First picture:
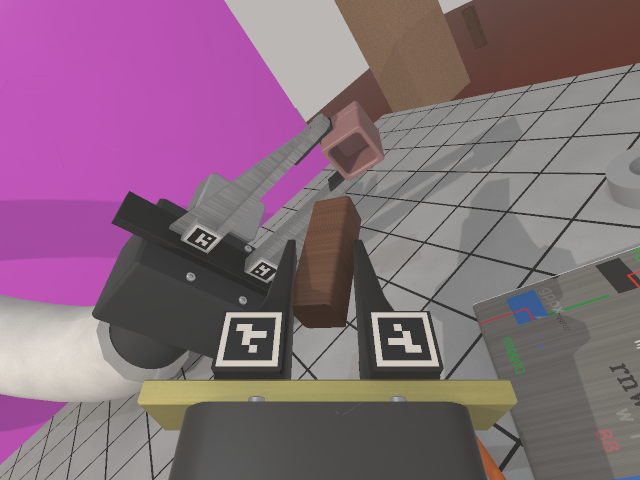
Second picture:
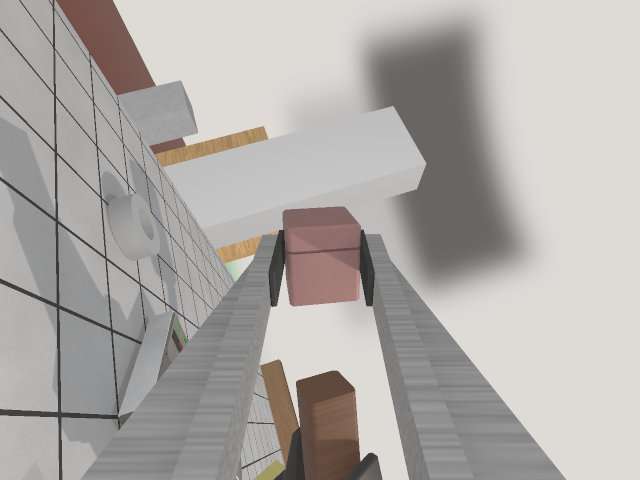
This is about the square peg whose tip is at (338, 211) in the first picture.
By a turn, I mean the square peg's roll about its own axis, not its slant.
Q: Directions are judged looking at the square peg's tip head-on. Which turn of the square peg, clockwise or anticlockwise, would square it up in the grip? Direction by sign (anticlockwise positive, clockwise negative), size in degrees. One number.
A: 25
